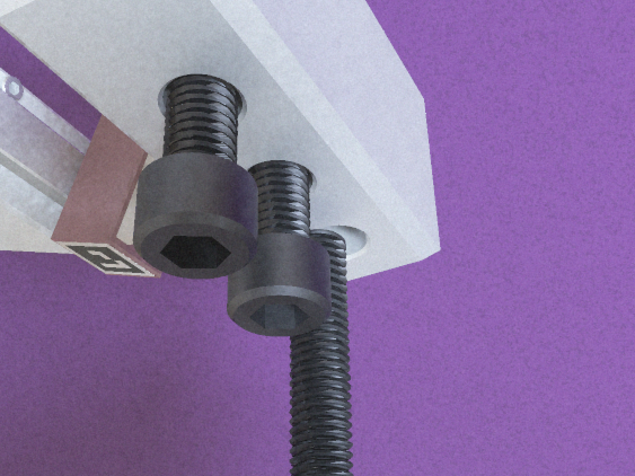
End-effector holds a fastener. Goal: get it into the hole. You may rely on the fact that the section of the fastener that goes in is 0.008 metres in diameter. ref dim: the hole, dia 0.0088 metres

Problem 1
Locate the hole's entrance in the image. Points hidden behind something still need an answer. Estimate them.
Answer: (337, 244)
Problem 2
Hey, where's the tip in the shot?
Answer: (318, 242)
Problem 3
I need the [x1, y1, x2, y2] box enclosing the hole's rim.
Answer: [307, 227, 367, 259]
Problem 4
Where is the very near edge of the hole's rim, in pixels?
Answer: (337, 227)
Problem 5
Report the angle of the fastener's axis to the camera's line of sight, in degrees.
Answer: 60°
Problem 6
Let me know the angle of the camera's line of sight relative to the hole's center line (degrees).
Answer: 58°
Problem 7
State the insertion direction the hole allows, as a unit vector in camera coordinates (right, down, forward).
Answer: [-0.06, -0.89, 0.44]
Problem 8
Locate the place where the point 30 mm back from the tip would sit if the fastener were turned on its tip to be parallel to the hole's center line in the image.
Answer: (324, 450)
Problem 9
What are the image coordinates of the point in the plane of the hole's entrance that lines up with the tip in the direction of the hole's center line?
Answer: (317, 224)
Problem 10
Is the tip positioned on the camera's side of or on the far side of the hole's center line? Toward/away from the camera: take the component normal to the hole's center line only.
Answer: camera's side
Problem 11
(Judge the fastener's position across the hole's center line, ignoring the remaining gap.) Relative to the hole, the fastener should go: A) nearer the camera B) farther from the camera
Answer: B
